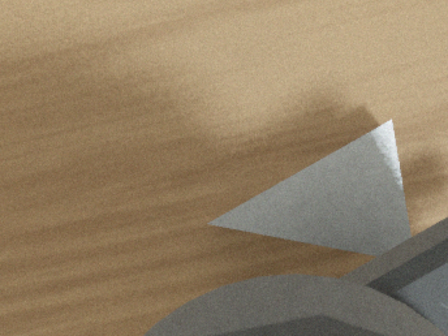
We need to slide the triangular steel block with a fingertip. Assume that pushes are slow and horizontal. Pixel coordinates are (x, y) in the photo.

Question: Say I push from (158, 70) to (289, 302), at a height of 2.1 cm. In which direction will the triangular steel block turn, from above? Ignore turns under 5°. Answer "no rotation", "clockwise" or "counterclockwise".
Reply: counterclockwise
